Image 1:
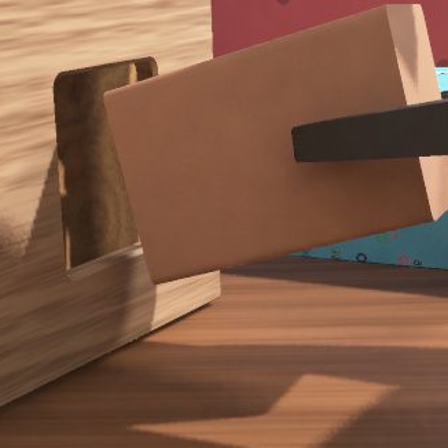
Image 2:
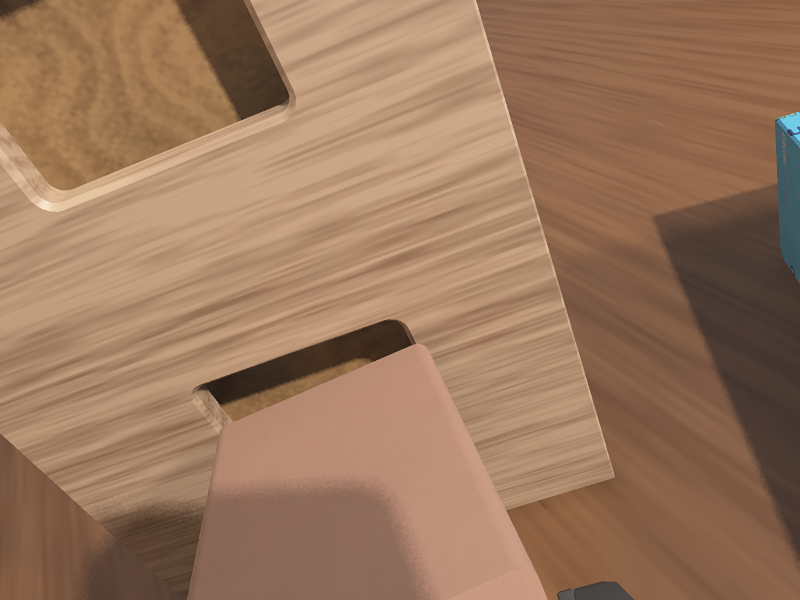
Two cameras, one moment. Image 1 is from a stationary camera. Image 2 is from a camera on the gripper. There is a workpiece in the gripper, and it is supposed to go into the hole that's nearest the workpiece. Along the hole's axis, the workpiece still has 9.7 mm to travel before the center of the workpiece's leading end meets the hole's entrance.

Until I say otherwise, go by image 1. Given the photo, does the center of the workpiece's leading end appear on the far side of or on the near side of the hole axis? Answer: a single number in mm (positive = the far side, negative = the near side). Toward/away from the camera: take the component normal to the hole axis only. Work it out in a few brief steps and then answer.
Image 1: leading end at x=160, y=179, hole at x=113, y=165
Image 2: leading end at x=363, y=472, hole at x=338, y=429
Let g be the gap along the axis, d the offset away from image 1's camera, and s the offset downward in image 1
s ≈ 2.9 mm
In image 1 it looks 10.5 mm out along the axis: 0.86 g + 0.52 d = 10.5
In image 2 it looks 4.8 mm across the axis (right is positive): 0.97 d + 0.25 s = 4.8
Solving: g = 9.7 mm, d = 4.2 mm
Answer: 4.2

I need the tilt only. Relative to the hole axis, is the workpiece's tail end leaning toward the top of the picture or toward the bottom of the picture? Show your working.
Leading end at x=160, y=179
20 mm back along its center line: x=245, y=156
If it were straight, that would be at x=242, y=180
The difference has a component of 24.4 px toward the top of the picture
At about 4.75 px/mm, that's 24.4 / 4.75 = 5.1 mm
Its tail end leans asin(5.1 / 20) = 15° that way, so its leading end points toward the bottom of the picture
Answer: Up

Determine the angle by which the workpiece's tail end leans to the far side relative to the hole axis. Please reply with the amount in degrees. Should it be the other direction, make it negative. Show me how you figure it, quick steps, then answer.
If it were straight, the workpiece would be seen about 61° from end-on
It's seen about 70° from end-on
Its tail end leans 70 - 61 = 9° to the far side, so its leading end points to the near side
Answer: 9

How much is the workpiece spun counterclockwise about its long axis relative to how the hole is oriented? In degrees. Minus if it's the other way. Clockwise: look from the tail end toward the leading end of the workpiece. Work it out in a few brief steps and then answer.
Across its leading end, its midline runs from x=136, y=87 to x=183, y=269
Matched to the hole, that would run from x=136, y=87 to x=184, y=269
So it's rolled about 1° clockwise
Answer: -1
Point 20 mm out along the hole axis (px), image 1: x=193, y=166
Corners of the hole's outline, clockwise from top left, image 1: x=54, y=77, x=155, y=59, x=163, y=240, x=68, y=278
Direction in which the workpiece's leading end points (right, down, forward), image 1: [-0.87, 0.16, 0.47]
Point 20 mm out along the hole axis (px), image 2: x=338, y=511
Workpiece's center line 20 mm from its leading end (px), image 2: x=375, y=540
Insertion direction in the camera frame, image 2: [-0.08, -0.58, 0.81]
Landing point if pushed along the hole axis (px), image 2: x=362, y=434
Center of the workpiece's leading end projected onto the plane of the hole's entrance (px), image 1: x=122, y=178

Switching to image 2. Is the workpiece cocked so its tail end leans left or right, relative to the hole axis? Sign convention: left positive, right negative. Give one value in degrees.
-4

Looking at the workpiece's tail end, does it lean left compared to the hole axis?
No

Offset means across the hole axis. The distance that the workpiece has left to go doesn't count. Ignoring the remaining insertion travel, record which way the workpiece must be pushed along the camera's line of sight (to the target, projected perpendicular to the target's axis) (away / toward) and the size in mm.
Toward, 1.8 mm

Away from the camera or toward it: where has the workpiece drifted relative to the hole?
Away from it
